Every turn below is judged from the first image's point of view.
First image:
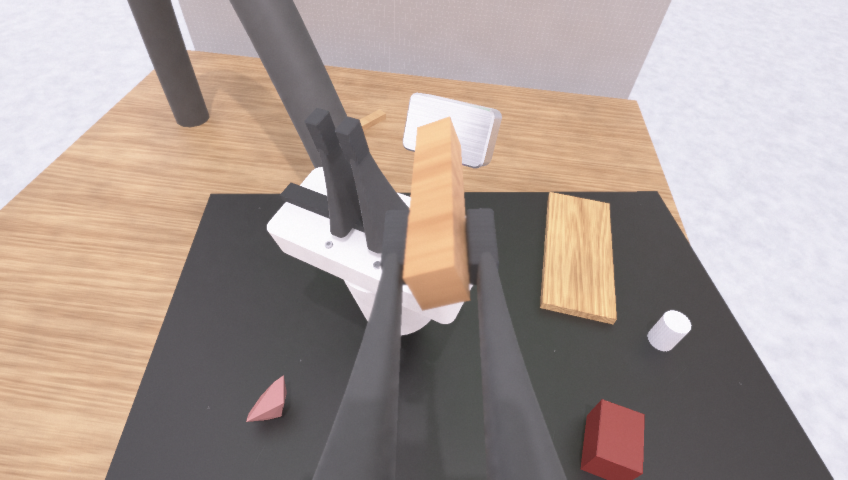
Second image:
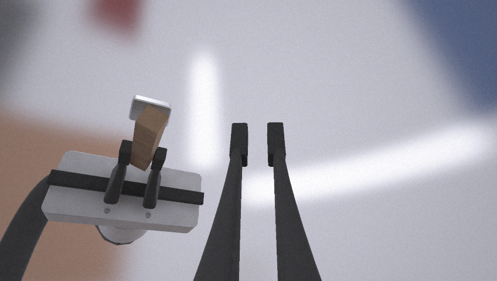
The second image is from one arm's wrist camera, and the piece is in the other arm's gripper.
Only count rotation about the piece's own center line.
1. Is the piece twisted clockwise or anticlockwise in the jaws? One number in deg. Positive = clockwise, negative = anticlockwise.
-19

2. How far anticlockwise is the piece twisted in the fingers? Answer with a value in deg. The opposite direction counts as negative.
+19
